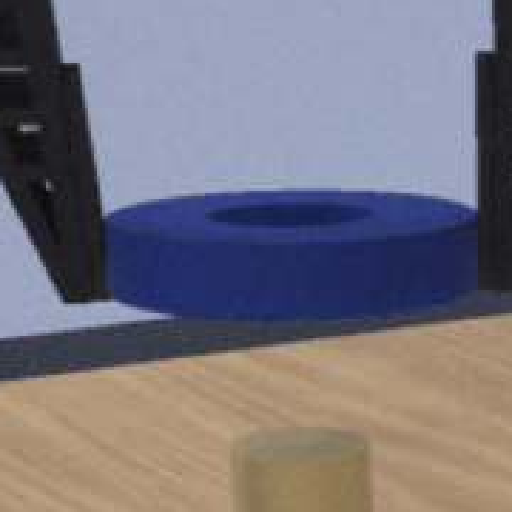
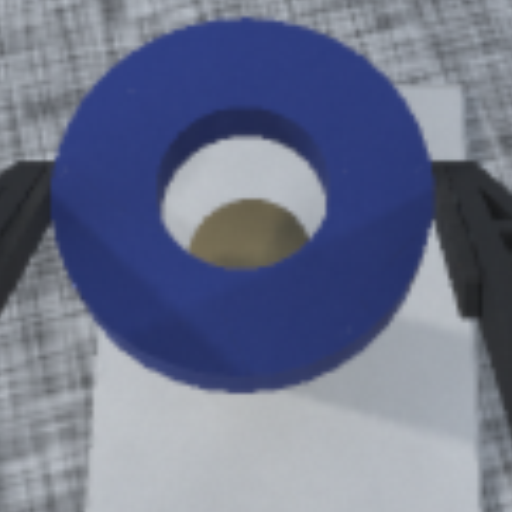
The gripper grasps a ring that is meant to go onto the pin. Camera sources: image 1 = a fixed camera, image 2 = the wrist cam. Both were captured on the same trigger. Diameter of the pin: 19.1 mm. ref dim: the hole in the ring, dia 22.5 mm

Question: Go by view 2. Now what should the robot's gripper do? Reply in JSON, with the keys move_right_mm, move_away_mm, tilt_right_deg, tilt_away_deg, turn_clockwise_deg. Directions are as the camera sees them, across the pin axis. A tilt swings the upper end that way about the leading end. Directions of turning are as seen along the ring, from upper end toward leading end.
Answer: {"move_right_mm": -0.2, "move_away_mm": -0.3, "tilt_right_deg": -1, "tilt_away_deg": -2, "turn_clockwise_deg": 0}
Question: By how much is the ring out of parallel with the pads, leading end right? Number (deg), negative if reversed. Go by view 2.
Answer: -1
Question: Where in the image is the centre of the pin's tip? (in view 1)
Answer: (299, 443)
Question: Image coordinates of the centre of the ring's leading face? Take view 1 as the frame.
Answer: (293, 288)
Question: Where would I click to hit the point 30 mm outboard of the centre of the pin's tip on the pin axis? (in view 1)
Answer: (289, 226)
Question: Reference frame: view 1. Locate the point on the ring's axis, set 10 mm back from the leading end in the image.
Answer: (291, 214)
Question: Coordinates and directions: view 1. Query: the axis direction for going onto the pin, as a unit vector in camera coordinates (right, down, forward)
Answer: [0.02, 0.96, 0.29]
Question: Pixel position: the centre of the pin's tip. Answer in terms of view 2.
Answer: (250, 258)
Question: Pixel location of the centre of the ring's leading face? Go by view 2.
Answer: (244, 212)
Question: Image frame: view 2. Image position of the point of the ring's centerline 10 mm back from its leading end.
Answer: (243, 185)
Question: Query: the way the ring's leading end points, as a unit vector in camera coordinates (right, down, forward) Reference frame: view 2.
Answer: [-0.02, 0.41, 0.91]
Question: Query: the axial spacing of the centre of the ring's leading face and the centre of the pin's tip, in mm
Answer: 21 mm
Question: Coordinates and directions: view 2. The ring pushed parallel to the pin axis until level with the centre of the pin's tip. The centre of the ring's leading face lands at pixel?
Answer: (251, 256)
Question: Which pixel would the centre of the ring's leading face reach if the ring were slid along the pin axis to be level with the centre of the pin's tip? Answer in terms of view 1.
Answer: (300, 443)
